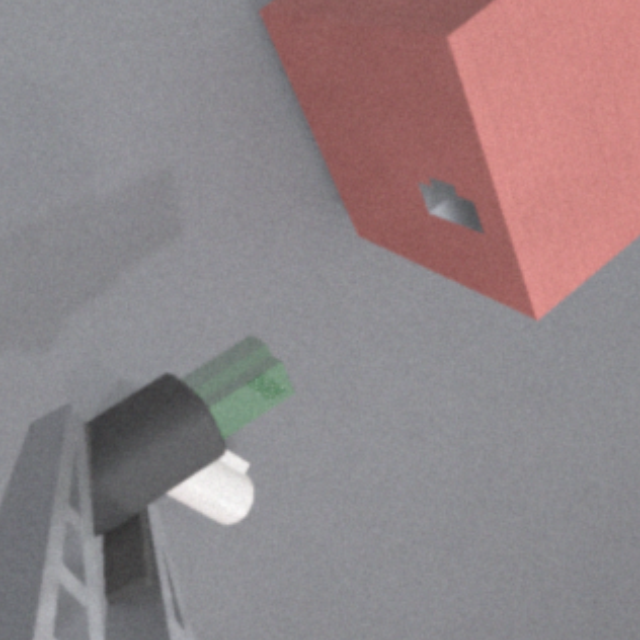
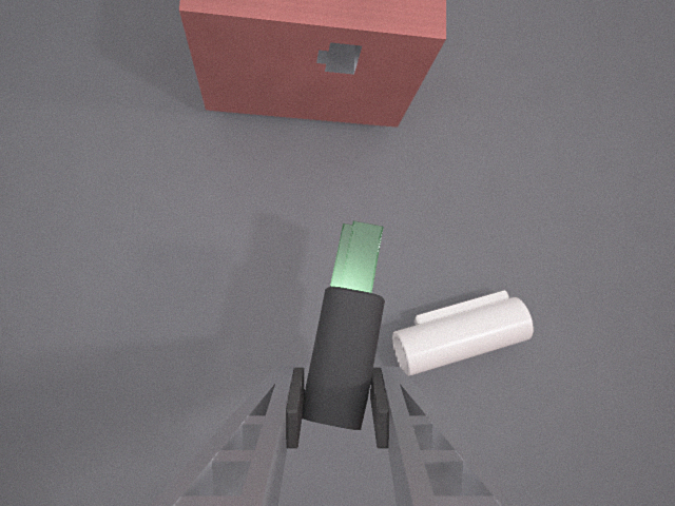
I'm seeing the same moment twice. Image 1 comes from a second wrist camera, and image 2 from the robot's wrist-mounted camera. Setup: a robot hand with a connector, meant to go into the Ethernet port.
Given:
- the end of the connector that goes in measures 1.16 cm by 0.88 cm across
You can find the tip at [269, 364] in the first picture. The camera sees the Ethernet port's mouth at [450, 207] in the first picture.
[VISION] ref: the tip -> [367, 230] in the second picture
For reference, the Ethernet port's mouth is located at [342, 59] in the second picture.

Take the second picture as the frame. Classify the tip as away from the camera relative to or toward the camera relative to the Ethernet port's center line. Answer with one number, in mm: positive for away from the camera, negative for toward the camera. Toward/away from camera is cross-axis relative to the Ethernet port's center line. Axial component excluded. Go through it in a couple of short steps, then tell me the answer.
The second picture: tip at [367, 230], Ethernet port at [342, 59]
The first picture: tip at [269, 364], Ethernet port at [450, 207]
Let g be the gap along the axis, d the offset away from the second picture's camera, and s the offset to the right in the second picture
s ≈ 6.8 mm
In the second picture it looks 35.8 mm out along the axis: 0.86 g + 0.52 d - 0.02 s = 35.8
In the first picture it looks 1.6 mm across the axis (down is positive): -0.57 d + 0.82 s = 1.6
Solving: g = 37.6 mm, d = 7.0 mm
Final answer: 7.0
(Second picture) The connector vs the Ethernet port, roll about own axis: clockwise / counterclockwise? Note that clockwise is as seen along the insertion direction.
counterclockwise
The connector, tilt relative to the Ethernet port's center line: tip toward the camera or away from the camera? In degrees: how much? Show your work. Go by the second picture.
If it were straight, the connector would be seen about 76° from end-on
It's seen about 74° from end-on
Its tail end leans 76 - 74 = 2° toward the camera, so its tip points away from the camera
Final answer: 2° away
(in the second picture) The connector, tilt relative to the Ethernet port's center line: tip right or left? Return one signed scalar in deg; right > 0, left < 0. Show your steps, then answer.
Tip at [367, 230]
30 mm back along its center line: [342, 364]
If it were straight, that would be at [363, 366]
The difference has a component of 21.2 px left
At about 4.7 px/mm, that's 21.2 / 4.7 = 4.5 mm
Its tail end leans asin(4.5 / 30) = 9° that way, so its tip points right
Final answer: 9
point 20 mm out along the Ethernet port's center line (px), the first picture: [357, 281]
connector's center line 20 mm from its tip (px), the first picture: [172, 426]
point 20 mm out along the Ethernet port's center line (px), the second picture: [339, 142]
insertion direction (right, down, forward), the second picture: [0.04, -0.98, 0.19]
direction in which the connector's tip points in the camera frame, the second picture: [0.19, -0.96, 0.22]
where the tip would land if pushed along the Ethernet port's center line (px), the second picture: [371, 76]
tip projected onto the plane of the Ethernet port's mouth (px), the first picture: [436, 231]
